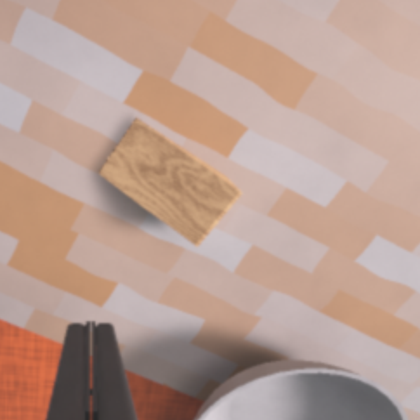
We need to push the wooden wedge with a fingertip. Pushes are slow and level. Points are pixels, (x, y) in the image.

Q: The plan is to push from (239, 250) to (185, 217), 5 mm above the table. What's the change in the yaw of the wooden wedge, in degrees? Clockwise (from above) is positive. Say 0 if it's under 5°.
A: 15
